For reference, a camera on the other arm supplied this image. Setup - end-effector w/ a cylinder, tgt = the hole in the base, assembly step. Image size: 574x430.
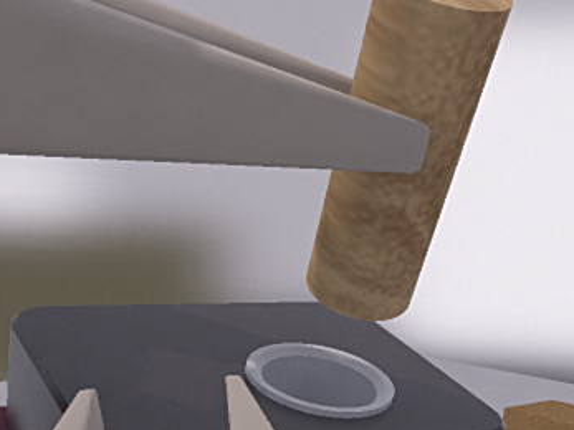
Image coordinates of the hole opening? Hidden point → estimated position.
[321, 375]

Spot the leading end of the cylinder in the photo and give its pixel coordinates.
[358, 287]

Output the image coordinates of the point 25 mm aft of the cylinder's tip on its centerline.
[383, 203]

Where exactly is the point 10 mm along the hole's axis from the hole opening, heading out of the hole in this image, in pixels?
[328, 341]

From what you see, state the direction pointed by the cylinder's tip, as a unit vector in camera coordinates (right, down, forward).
[-0.20, 0.73, 0.66]

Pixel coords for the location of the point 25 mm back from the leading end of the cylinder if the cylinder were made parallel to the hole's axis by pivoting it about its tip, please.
[380, 193]

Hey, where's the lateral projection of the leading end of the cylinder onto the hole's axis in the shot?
[340, 288]

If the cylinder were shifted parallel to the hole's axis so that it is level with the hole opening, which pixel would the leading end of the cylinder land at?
[338, 373]

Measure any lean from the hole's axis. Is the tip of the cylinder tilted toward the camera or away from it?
away

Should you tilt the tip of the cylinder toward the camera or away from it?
toward

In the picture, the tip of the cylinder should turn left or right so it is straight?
right

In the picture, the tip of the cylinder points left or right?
left

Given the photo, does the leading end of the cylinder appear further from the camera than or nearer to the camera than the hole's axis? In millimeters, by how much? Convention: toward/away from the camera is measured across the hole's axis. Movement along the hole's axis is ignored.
4 mm further

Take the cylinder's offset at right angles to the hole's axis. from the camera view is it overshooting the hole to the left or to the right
to the right
